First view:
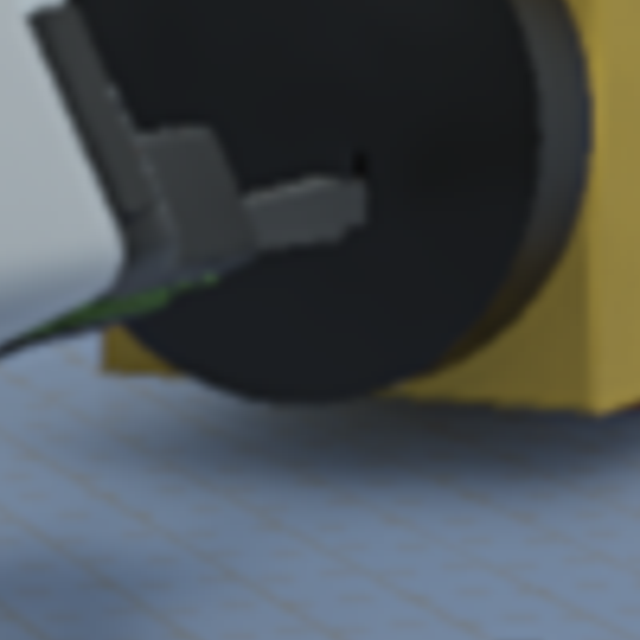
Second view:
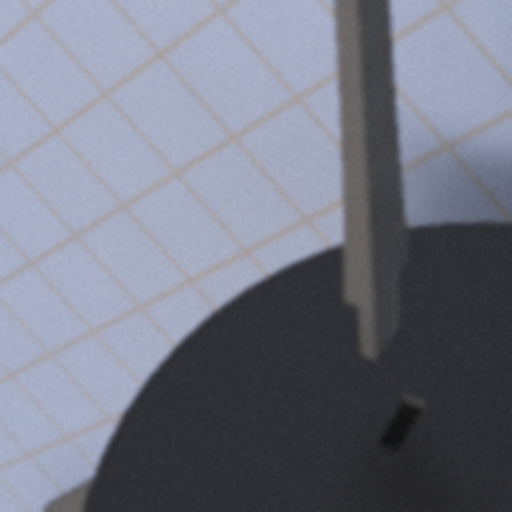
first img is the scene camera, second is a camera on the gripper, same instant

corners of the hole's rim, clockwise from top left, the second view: (403, 397), (422, 405), (397, 449), (377, 440)
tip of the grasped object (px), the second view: (381, 340)
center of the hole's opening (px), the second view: (400, 422)
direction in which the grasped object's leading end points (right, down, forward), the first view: [0.48, -0.08, 0.87]
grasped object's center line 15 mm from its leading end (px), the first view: (301, 213)

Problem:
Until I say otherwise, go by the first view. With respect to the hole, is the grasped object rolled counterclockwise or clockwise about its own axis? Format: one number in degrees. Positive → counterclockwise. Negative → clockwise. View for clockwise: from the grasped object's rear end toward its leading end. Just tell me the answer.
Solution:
0
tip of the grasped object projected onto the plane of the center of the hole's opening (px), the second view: (383, 387)
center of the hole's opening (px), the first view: (359, 173)
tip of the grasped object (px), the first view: (359, 202)

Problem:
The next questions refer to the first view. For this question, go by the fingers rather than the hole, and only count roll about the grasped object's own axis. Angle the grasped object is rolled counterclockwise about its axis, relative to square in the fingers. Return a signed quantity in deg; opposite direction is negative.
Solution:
-27
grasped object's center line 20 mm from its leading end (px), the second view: (371, 166)
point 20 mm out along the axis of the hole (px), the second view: (392, 256)
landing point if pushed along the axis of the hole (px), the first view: (382, 198)
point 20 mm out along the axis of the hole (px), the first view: (281, 188)

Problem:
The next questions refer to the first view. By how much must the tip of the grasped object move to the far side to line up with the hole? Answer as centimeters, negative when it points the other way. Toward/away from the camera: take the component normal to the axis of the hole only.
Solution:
0.24

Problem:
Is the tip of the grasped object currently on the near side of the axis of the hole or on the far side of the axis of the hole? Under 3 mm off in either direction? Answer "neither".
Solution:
neither
